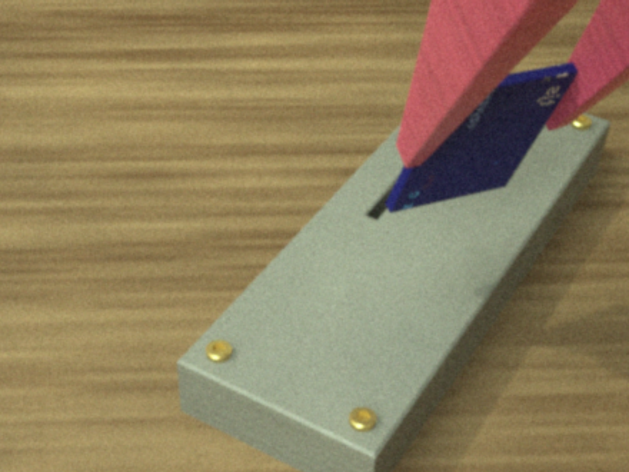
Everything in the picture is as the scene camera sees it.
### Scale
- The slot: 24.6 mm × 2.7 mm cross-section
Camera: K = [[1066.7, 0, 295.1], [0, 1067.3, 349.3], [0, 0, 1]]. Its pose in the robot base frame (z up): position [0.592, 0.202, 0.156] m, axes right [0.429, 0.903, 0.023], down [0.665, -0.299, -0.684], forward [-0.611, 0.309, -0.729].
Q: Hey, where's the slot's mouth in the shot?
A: [398, 185]
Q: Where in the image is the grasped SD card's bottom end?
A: [446, 195]
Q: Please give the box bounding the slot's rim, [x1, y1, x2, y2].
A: [365, 154, 429, 218]
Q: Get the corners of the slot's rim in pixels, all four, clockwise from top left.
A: [419, 154], [429, 158], [377, 218], [365, 214]
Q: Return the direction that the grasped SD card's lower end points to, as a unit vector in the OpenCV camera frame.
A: [-0.19, 0.44, 0.88]
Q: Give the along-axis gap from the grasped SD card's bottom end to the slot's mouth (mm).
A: 21 mm
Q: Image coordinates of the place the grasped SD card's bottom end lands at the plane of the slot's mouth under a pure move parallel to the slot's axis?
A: [432, 281]
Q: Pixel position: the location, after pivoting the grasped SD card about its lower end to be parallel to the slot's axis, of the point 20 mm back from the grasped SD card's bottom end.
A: [461, 101]
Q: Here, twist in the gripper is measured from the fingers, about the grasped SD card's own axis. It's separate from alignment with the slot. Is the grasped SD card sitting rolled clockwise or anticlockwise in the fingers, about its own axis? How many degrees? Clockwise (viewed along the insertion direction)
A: Clockwise, 1°
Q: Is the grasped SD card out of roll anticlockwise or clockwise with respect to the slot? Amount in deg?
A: Clockwise, 36°
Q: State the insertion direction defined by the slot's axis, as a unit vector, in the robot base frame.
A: [0.00, 0.00, -1.00]
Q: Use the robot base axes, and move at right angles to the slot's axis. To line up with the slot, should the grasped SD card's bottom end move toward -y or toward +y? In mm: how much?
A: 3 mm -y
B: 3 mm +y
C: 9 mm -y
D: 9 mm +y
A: D
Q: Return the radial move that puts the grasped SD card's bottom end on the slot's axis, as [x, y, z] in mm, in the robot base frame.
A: [-28.9, 8.6, 0.0]
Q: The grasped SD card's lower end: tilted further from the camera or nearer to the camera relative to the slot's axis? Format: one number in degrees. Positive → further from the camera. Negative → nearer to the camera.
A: 15
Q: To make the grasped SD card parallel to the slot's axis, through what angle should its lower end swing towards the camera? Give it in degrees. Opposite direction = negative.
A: 15
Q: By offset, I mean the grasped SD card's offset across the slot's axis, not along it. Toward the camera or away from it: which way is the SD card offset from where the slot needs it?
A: Toward
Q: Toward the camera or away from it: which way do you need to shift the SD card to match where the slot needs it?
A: Away
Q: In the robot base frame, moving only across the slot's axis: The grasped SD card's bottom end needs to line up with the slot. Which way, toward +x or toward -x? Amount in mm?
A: -x, 29 mm
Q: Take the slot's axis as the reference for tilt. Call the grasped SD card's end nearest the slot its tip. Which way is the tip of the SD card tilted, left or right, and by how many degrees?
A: Left, 13 degrees
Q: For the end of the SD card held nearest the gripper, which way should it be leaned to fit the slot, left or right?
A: left
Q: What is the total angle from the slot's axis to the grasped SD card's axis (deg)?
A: 19°
